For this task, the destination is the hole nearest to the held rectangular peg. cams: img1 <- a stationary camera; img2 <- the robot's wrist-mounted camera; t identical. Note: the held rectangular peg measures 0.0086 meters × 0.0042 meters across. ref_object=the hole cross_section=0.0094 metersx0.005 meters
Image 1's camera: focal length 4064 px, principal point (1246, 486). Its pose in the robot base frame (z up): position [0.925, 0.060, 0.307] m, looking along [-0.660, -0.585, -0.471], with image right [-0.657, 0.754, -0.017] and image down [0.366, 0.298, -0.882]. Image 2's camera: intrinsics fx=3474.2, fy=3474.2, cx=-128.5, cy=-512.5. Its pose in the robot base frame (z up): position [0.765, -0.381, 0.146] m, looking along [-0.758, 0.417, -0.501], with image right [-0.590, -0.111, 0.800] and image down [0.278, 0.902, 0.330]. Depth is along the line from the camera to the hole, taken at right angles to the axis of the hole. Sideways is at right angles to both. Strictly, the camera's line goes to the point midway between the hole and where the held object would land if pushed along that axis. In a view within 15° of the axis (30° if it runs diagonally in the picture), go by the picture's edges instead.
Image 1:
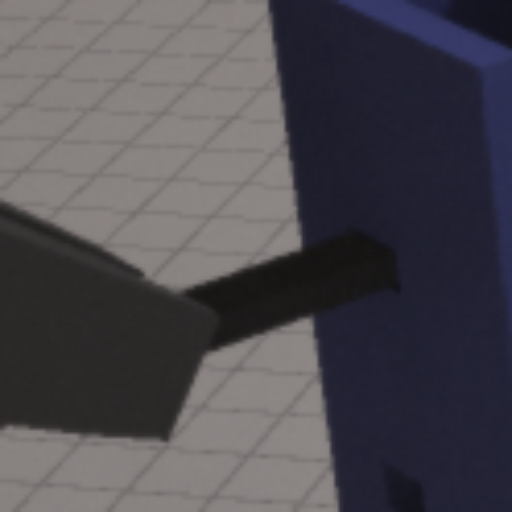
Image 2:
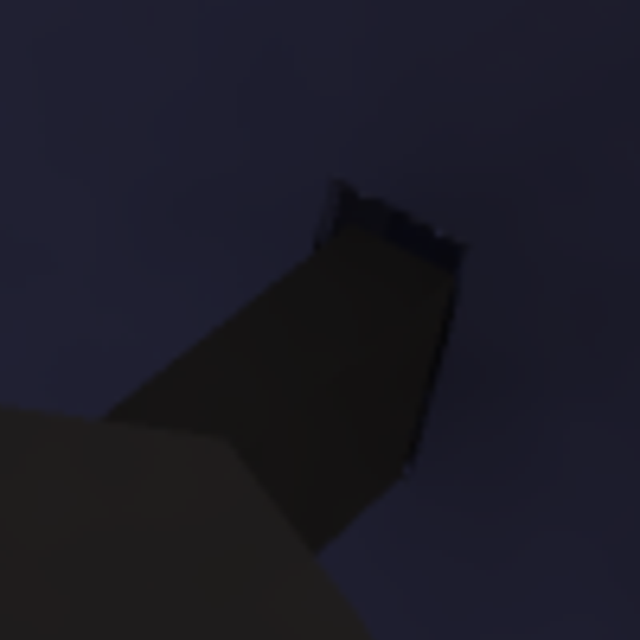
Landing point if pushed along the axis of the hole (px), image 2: (378, 348)

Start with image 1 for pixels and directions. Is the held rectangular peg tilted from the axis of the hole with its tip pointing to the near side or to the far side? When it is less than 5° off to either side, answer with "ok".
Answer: ok

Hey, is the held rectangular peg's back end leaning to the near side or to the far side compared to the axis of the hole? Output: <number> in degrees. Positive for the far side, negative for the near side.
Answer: 0
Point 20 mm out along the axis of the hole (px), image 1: (224, 312)
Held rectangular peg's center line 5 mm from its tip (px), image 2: (310, 406)
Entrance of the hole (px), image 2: (370, 330)
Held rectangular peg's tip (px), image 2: (376, 350)
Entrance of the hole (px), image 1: (374, 259)

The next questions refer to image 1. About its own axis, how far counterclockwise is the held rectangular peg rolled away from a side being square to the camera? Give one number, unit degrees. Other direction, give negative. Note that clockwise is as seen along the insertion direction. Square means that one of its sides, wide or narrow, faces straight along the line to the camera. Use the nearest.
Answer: -27

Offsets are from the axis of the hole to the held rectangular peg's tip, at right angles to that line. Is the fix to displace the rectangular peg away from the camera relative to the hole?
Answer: Yes

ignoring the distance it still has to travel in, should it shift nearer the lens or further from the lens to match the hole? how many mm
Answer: further from the lens, 0.7 mm
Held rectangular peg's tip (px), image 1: (374, 257)
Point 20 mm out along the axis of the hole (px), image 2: (74, 576)
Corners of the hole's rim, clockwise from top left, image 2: (337, 188), (460, 250), (402, 471), (283, 407)
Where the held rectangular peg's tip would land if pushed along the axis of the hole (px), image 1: (376, 257)
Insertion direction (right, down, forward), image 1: [0.72, -0.34, 0.60]
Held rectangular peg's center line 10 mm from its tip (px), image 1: (301, 284)
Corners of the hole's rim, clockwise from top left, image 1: (349, 228), (393, 252), (398, 291), (354, 267)
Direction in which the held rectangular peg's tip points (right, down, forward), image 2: [0.58, -0.19, 0.79]

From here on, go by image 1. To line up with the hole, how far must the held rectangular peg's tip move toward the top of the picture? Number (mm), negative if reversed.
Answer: -0.2
